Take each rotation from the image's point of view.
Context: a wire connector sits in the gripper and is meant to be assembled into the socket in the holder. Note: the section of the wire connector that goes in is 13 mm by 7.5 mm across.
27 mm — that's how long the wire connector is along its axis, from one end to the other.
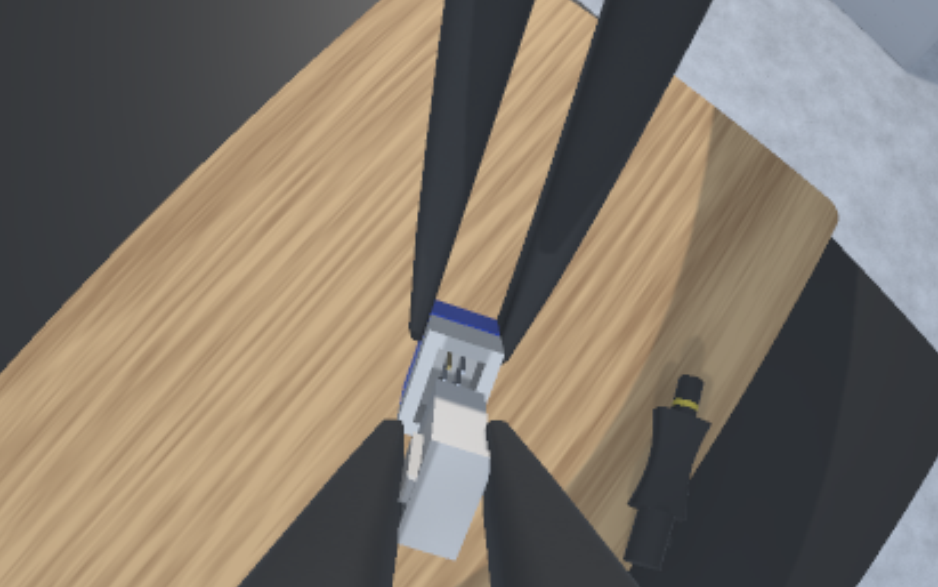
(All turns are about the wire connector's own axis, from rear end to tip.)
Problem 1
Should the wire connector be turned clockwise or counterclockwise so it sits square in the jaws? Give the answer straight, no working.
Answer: Counterclockwise
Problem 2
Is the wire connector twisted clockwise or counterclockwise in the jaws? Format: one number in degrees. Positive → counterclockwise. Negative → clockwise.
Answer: -18
